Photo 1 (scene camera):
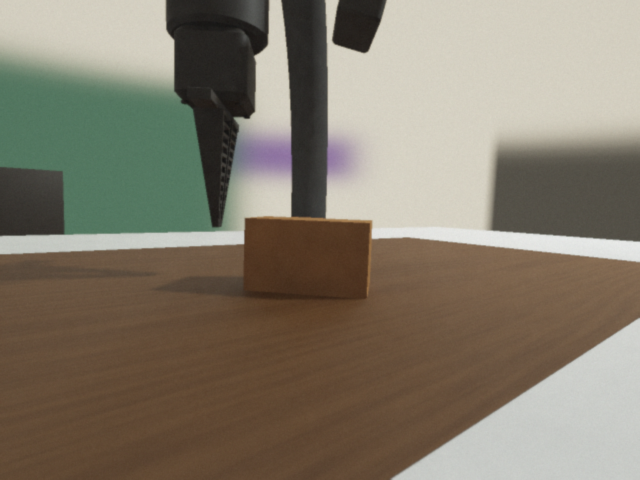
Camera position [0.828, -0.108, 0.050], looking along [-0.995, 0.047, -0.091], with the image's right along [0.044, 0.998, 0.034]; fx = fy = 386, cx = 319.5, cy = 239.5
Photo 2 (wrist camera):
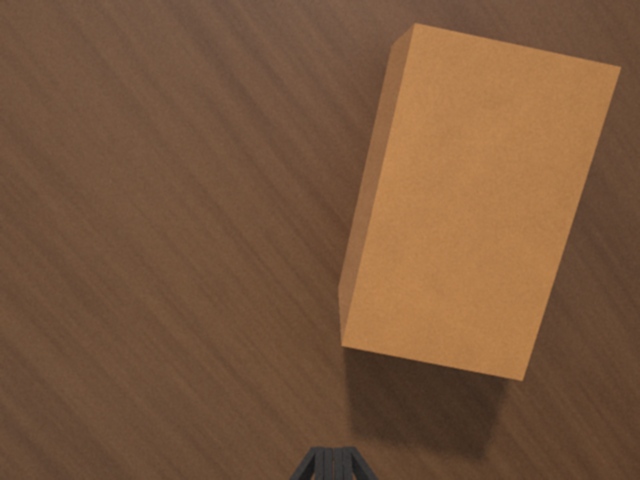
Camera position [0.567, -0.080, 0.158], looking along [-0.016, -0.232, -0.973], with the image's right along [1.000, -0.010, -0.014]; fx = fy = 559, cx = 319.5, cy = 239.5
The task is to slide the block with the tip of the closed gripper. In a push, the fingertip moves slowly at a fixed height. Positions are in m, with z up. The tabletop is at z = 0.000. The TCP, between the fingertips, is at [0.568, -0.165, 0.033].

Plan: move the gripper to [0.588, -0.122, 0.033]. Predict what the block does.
It slides along with almost no turn.

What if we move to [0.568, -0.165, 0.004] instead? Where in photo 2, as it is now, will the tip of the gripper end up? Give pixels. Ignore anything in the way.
[332, 396]

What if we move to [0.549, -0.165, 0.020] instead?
[262, 427]

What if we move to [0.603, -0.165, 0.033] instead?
[469, 453]

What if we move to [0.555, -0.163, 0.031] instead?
[282, 439]

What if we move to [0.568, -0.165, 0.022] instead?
[332, 429]
